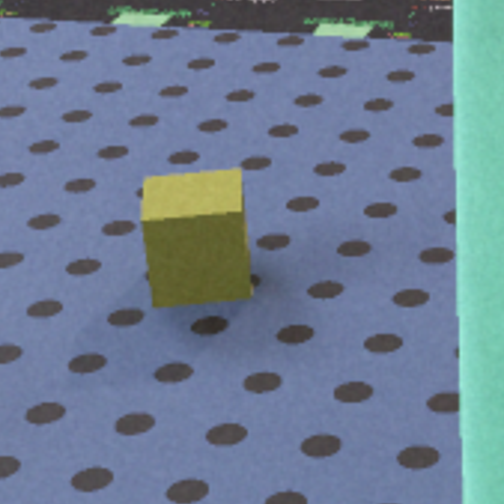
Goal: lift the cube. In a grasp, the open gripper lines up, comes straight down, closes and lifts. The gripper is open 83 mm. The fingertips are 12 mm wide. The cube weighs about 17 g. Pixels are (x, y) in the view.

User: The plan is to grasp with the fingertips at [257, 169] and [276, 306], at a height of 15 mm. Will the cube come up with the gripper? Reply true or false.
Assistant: false
